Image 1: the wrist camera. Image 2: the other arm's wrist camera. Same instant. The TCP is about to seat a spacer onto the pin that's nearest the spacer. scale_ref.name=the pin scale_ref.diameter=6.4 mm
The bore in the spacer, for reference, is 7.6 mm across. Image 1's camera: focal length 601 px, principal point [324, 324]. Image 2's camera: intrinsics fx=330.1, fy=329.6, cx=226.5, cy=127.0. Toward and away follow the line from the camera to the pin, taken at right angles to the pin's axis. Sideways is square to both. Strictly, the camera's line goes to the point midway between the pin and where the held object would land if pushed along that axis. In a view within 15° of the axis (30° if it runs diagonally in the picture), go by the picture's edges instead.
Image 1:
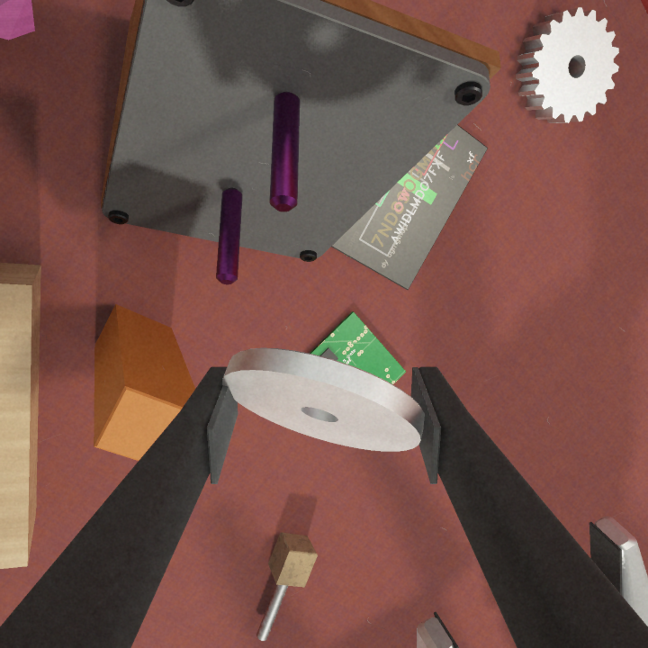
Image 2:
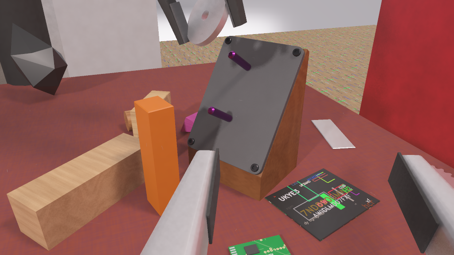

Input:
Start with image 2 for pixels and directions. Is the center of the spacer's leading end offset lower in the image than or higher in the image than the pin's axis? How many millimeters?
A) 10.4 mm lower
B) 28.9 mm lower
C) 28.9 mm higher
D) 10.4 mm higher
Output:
D

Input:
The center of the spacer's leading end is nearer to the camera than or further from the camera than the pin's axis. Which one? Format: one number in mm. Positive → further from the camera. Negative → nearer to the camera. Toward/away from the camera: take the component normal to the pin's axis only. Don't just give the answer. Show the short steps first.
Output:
Image 2: leading end at [210, 18], pin at [230, 53]
Image 1: leading end at [325, 393], pin at [283, 207]
Let g be the gap along the axis, d the offset away from image 2's camera, and s the offset downward in image 2
s ≈ -10.4 mm
In image 2 it looks 24.9 mm out along the axis: 0.63 g + 0.78 d + 0.02 s = 24.9
In image 1 it looks 35.5 mm out along the axis: 0.86 g - 0.34 d + 0.37 s = 35.5
Solving: g = 44.3 mm, d = -3.6 mm
Final answer: -3.6

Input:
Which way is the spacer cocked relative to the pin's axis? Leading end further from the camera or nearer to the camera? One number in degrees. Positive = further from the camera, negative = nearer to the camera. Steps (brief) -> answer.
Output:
If it were straight, the spacer would be seen about 45° from end-on
It's seen about 60° from end-on
Its back end leans 60 - 45 = 15° further from the camera, so its leading end points nearer to the camera
Final answer: -15

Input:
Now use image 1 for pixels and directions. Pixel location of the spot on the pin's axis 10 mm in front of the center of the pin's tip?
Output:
[282, 247]

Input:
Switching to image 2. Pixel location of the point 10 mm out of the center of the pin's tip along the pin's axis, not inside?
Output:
[223, 48]

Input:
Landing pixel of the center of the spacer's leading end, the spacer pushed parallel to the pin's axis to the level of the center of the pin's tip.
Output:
[241, 45]

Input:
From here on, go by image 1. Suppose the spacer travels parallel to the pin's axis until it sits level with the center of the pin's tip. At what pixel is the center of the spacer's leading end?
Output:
[327, 197]

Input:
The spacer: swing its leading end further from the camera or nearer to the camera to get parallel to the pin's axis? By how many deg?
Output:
5° nearer

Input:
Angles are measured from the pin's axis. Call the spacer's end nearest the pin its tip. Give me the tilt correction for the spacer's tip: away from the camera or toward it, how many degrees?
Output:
Toward the camera, 5°
